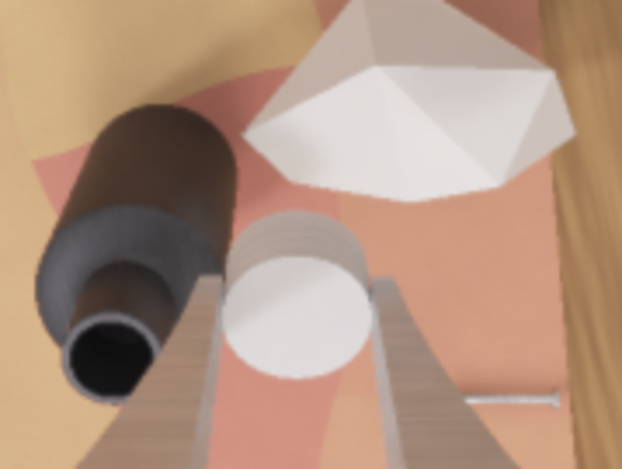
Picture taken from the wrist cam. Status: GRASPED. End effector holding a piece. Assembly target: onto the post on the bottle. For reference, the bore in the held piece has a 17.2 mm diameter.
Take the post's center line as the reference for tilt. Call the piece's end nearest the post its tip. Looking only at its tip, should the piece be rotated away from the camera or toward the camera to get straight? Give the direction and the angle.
Away from the camera, 11°
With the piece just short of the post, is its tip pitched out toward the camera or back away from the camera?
Out toward the camera
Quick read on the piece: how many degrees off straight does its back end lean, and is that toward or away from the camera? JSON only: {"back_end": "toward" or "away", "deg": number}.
{"back_end": "away", "deg": 11}
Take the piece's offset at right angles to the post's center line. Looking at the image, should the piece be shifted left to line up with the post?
Yes
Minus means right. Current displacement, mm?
-24.8 mm
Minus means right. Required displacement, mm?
24.8 mm
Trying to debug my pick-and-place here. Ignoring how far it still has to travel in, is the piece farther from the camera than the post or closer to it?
Closer
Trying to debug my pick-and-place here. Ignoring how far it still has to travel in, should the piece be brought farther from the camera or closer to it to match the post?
Farther
